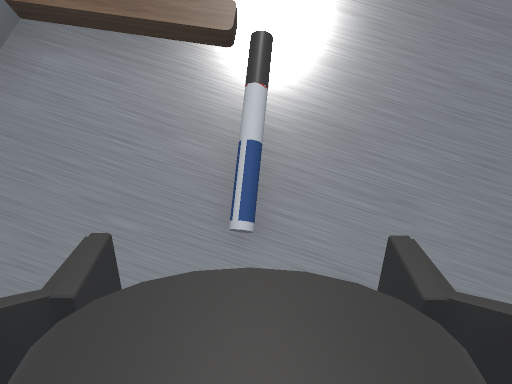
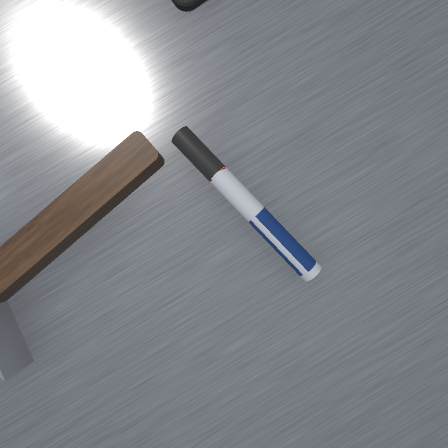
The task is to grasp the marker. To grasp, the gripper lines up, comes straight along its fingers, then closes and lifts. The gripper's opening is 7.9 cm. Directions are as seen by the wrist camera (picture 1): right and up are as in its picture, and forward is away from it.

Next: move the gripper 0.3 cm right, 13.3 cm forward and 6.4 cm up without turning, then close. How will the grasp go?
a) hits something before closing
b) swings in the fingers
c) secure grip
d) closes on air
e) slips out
e

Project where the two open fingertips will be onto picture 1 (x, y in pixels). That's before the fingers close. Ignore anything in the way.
(196, 125) and (319, 127)
